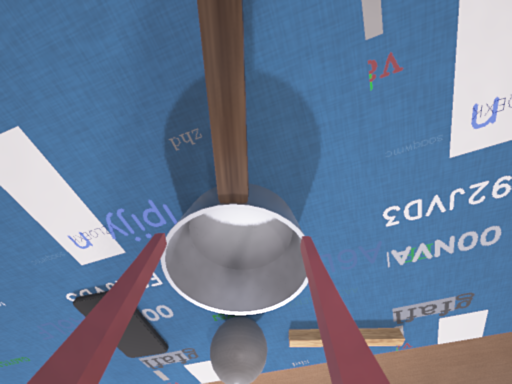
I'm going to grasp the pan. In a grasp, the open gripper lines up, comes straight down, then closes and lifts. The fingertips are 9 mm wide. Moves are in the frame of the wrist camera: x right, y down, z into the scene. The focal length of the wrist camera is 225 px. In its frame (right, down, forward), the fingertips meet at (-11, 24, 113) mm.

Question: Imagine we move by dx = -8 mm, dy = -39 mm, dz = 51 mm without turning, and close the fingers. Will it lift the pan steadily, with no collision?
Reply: No
